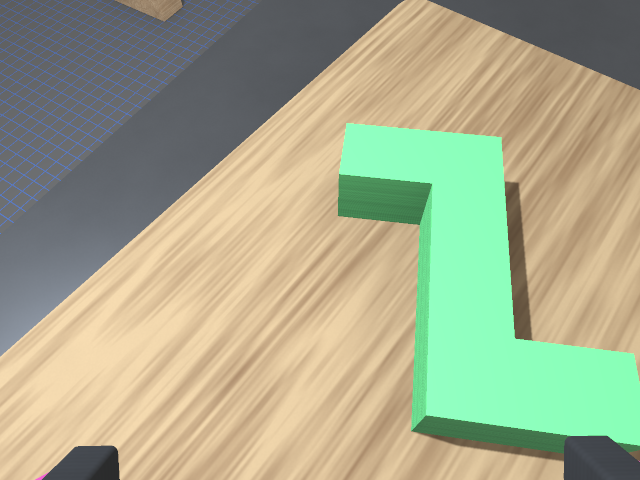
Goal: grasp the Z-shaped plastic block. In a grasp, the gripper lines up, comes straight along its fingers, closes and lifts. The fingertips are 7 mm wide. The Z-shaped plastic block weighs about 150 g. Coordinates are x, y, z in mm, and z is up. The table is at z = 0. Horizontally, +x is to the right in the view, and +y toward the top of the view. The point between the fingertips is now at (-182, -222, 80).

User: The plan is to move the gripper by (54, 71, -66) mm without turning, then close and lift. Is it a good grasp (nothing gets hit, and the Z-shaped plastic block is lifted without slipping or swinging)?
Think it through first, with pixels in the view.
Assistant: Open fingertips: (360, 283) and (583, 278)
Their height above the table: 13 mm
Way in: clear.
The fingers overlap it by 24 mm from their tips.
Width at the pads: 29 mm
Once gripped, the pads press on it about 5° from head-on.
Weight: about 150 g
Center of mass: (459, 272)
The pads can hold that.
Answer: Yes.

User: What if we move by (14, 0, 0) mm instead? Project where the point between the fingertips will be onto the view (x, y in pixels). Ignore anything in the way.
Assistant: (411, 463)

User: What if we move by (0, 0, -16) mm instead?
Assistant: (339, 471)
